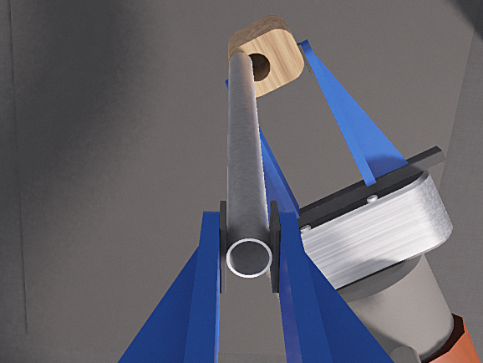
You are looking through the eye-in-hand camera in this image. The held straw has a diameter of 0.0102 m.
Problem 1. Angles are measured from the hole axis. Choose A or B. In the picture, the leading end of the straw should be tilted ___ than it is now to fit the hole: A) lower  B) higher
A
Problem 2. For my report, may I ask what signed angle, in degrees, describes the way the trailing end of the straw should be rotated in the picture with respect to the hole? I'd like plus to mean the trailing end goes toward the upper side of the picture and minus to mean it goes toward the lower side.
+3°
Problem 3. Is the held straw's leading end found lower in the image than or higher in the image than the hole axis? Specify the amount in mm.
Higher, 2 mm
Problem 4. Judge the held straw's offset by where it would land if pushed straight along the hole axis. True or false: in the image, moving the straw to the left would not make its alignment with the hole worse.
False
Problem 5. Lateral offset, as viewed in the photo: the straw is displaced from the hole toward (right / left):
Left
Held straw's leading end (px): (240, 63)
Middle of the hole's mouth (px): (256, 67)
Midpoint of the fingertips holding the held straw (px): (248, 231)
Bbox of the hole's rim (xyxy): [241, 52, 270, 81]
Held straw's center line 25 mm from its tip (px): (241, 80)
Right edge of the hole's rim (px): (270, 67)
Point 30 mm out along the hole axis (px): (258, 84)
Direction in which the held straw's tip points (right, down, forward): [-0.02, -0.45, 0.89]
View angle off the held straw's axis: 15°
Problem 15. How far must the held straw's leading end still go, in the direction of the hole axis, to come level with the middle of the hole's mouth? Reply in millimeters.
Unclear from nearly end-on: probably 0 to 19 mm. A side view would help.
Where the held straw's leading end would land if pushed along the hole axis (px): (240, 62)
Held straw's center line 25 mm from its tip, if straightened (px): (241, 77)
